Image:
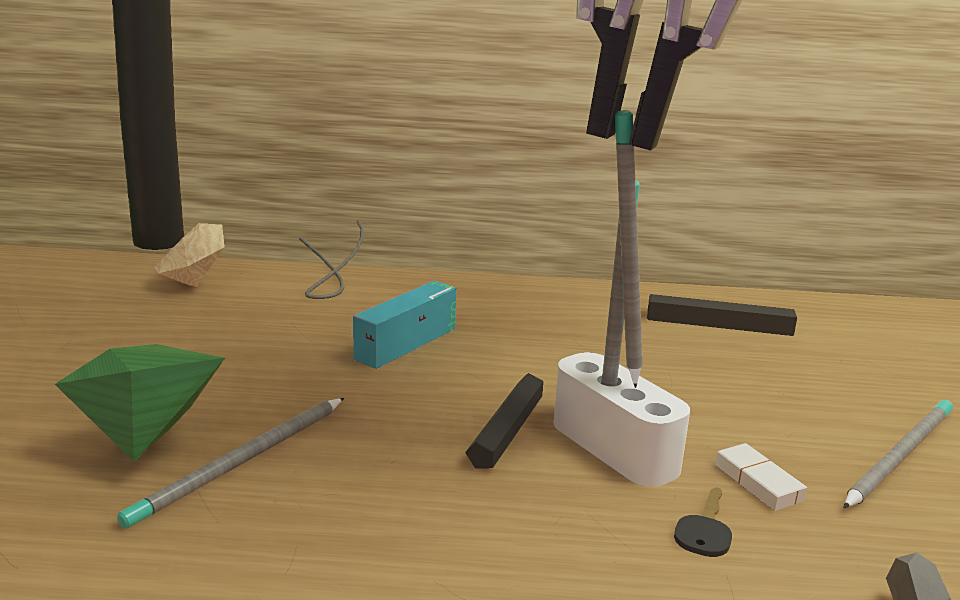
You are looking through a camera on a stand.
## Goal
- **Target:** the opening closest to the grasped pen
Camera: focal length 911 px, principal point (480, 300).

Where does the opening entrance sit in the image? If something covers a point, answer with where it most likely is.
(633, 394)

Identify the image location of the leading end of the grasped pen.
(635, 387)

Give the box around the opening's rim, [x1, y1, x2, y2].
[620, 388, 645, 400]

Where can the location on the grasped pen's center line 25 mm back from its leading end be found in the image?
(633, 343)

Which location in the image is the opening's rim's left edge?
(620, 392)

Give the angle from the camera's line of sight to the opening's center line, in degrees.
61.5

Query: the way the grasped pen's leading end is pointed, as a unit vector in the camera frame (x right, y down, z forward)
[0.11, 0.91, 0.40]

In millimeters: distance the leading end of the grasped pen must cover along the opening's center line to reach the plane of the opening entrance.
1.3 mm

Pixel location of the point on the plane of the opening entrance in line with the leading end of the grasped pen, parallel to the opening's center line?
(635, 390)

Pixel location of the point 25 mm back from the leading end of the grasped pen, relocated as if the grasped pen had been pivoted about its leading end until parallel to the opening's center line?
(641, 342)

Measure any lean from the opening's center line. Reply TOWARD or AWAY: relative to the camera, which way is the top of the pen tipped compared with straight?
TOWARD

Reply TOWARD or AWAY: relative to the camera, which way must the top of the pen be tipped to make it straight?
AWAY

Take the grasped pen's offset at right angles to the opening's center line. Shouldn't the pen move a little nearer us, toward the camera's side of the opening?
Yes

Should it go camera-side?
Yes.

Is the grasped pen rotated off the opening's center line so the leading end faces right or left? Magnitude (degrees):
8.1 deg right

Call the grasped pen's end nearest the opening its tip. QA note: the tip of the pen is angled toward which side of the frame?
Right
